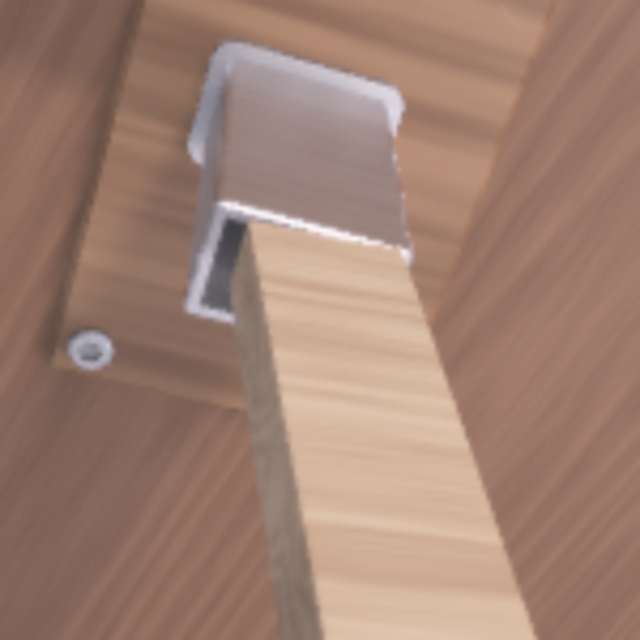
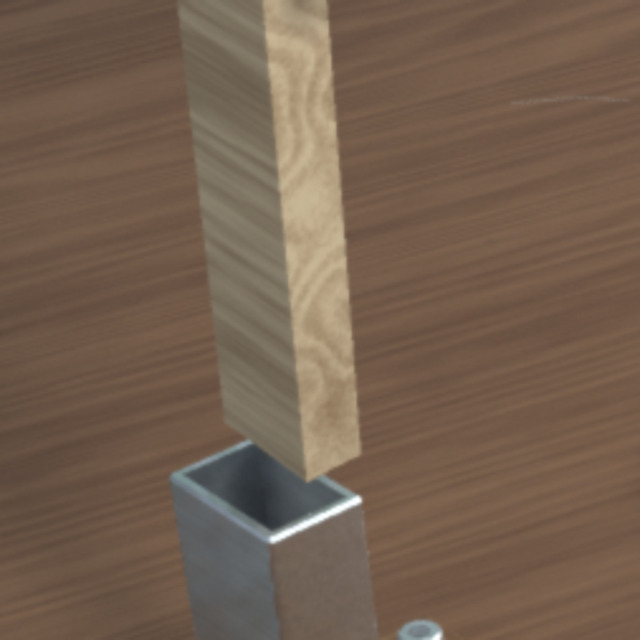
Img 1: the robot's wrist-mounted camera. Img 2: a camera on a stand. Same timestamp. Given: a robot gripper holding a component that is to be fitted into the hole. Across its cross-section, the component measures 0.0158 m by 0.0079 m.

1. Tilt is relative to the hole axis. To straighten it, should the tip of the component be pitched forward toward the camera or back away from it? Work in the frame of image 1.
The tip should be pitched back away from the camera.

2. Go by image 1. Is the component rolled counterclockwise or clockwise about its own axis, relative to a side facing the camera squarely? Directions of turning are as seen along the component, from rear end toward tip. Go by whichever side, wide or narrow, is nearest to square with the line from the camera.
clockwise

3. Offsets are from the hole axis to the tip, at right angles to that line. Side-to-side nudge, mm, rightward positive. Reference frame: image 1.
-1.7 mm

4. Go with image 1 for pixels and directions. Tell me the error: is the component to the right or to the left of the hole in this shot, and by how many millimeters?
To the right, 1.7 millimeters

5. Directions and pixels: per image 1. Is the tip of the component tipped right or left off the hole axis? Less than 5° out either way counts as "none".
left

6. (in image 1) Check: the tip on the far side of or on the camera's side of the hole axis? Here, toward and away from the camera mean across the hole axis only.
camera's side
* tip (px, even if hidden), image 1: (314, 263)
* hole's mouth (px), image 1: (298, 284)
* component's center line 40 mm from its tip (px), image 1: (379, 531)
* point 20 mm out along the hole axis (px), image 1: (300, 387)
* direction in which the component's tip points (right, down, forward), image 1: [-0.18, -0.54, 0.82]
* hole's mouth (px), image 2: (263, 485)
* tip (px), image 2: (292, 444)
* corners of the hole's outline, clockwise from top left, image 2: (182, 474), (255, 441), (346, 496), (271, 531)
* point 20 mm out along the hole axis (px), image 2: (241, 332)
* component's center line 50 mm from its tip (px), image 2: (256, 61)
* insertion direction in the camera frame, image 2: [0.06, 0.82, 0.57]
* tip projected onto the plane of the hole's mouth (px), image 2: (296, 471)
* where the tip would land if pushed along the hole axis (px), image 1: (313, 247)

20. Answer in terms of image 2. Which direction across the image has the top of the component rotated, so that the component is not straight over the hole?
Right

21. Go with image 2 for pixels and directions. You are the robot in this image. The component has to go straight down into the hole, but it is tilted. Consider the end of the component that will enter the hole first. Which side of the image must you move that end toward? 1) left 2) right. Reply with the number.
2
